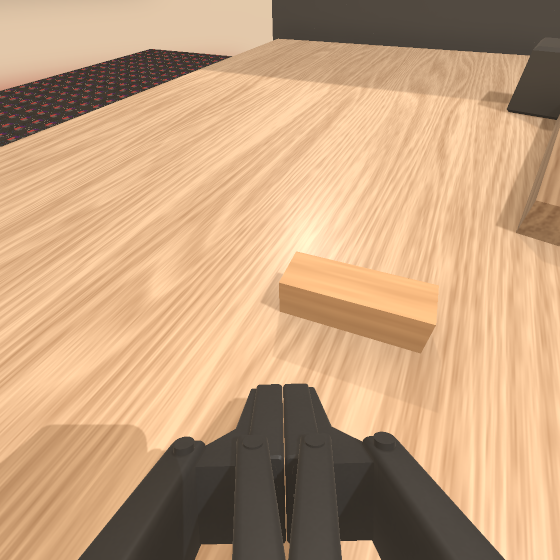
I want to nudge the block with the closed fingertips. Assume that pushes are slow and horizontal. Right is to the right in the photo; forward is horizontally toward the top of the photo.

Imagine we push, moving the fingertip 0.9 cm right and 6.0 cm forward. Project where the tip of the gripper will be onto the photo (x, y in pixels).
[302, 281]

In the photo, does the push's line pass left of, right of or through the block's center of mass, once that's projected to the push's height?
Left of it

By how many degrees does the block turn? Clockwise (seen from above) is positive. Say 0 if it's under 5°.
26

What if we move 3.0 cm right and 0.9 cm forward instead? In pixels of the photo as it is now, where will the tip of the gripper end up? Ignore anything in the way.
[371, 386]

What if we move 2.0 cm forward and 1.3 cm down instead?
[283, 378]
